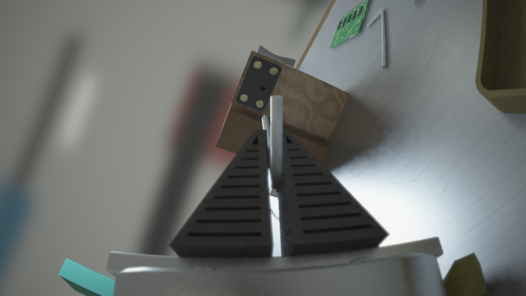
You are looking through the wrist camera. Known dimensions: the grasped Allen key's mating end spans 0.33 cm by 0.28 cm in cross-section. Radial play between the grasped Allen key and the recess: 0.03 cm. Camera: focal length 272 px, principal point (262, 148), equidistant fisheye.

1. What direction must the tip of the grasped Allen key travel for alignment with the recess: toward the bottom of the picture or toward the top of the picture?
Up

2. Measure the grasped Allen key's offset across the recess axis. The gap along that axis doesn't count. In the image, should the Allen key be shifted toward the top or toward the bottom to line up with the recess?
Toward the top

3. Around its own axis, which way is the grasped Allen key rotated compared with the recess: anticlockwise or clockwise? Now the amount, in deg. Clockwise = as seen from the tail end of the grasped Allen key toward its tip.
Hard to tell from this view: probably between 3 deg anticlockwise and 59 deg anticlockwise. A closer look or another angle would help.

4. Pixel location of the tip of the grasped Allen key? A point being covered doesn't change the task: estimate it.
(264, 117)

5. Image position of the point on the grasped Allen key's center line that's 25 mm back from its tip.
(267, 132)

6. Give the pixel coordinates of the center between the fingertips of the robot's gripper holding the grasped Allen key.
(270, 144)

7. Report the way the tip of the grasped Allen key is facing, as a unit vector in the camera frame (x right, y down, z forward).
[-0.04, -0.36, 0.93]

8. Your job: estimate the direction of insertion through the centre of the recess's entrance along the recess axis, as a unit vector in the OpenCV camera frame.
[-0.04, -0.37, 0.93]

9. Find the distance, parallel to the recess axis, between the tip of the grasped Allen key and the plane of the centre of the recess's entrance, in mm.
Unclear from nearly end-on: probably 55 to 77 mm. A side view would help.

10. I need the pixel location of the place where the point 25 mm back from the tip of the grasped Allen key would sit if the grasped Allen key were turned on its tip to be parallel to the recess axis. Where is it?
(267, 133)

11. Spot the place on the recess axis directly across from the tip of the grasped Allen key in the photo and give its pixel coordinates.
(268, 111)

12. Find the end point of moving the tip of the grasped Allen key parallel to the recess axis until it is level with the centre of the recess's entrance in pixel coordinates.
(260, 92)
